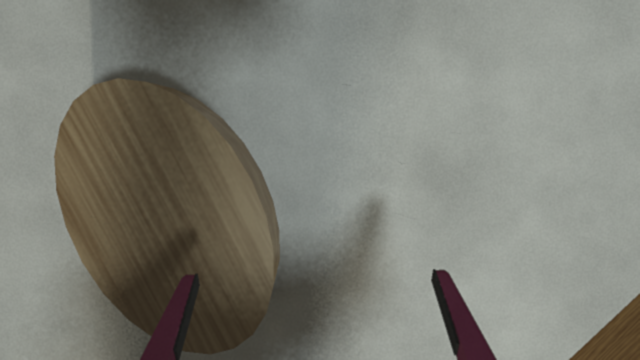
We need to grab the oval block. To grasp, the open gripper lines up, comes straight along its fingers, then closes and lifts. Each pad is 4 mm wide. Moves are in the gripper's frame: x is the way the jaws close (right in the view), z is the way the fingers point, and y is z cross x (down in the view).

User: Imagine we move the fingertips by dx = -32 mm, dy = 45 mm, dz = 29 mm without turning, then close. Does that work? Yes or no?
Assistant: No

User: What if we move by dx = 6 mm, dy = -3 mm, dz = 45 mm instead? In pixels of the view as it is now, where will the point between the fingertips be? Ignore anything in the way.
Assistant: [331, 181]

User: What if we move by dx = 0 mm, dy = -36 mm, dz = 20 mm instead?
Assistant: [313, 126]

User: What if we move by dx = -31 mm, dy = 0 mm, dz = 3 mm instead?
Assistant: [203, 270]
